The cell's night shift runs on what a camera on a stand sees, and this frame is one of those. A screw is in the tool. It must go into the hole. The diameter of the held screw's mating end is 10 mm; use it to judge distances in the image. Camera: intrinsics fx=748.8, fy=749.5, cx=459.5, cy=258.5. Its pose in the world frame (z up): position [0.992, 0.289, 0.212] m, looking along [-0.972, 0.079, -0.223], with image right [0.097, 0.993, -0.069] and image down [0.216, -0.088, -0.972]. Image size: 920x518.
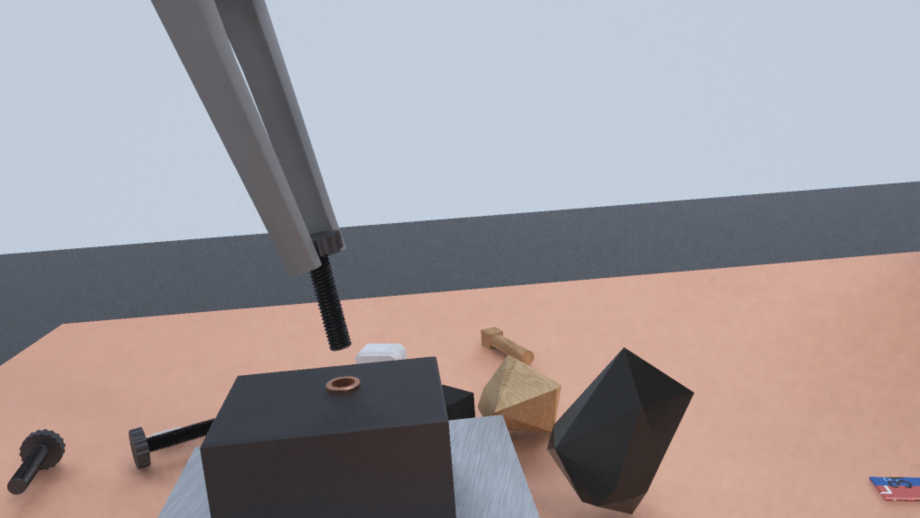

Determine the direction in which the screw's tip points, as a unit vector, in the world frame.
[0.03, 0.15, -0.99]
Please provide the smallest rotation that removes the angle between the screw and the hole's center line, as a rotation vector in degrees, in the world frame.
[-9, 2, 0]
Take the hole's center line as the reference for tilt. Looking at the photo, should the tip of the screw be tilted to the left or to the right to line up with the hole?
To the left.
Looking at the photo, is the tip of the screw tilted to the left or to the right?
To the right.
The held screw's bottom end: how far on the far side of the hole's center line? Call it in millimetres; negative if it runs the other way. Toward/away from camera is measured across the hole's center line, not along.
-1
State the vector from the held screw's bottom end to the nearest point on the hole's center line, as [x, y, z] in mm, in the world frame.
[-0.9, -0.9, 0.0]
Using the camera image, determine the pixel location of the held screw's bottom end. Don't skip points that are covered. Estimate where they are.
(340, 346)
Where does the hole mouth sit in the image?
(343, 382)
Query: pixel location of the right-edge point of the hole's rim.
(355, 381)
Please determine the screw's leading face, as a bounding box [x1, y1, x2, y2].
[330, 342, 351, 351]
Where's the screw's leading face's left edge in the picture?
(330, 349)
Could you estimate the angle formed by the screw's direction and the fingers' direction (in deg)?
8 deg
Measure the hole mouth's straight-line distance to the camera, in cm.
33.8 cm
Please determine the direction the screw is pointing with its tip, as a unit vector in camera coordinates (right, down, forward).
[0.22, 0.95, 0.21]
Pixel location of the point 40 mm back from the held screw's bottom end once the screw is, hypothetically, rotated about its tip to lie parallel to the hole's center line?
(331, 257)
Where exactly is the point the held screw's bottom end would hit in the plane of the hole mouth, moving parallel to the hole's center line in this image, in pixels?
(344, 383)
